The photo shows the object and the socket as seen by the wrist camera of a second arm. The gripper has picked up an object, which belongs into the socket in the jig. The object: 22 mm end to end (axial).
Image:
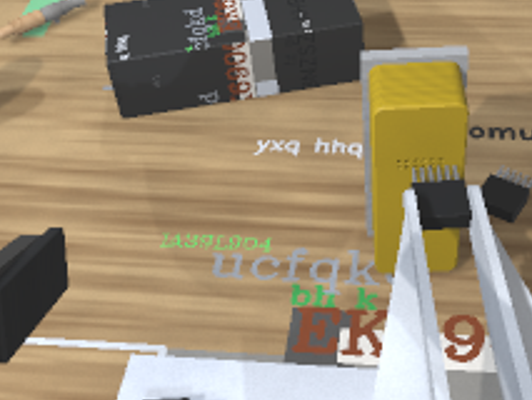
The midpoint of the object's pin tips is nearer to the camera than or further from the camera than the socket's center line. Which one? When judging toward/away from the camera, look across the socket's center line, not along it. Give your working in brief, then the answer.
Tip at (433, 170), socket at (420, 163)
Gap along the axis ≈ 1.4 mm
Pushed straight in, it lands at (433, 167)
Its miss has a component of 5.2 px further from the camera
Scale that way ≈ 2.33 px/mm
Offset = 5.2 / 2.33 = 2.2 mm
Final answer: further
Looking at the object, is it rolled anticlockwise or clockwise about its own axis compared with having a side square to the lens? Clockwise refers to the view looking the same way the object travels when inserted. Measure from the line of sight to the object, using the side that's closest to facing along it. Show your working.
Across its tip, its midline runs from (413, 171) to (454, 168)
Square to the camera, that would run from (413, 174) to (454, 166)
So it's rolled about 9° clockwise
Final answer: clockwise
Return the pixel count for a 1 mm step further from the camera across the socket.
2.3
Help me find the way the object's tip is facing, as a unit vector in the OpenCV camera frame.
[-0.06, -0.71, 0.70]
